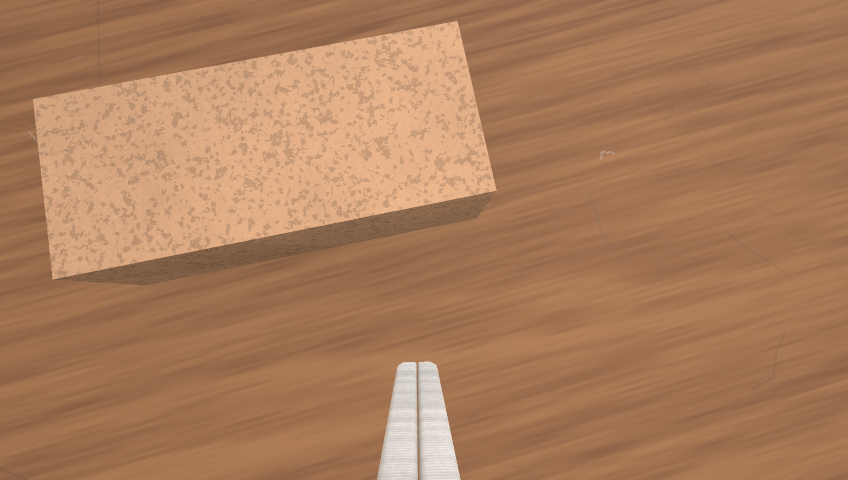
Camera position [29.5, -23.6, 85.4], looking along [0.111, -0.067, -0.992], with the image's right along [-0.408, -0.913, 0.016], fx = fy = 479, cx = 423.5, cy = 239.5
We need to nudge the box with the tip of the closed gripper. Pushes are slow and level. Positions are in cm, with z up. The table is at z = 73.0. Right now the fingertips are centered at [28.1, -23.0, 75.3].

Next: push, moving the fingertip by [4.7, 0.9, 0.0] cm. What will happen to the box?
It slides along with almost no turn.

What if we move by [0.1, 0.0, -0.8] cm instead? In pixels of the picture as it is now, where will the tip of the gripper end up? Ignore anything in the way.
[415, 365]

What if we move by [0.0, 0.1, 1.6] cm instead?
[412, 391]
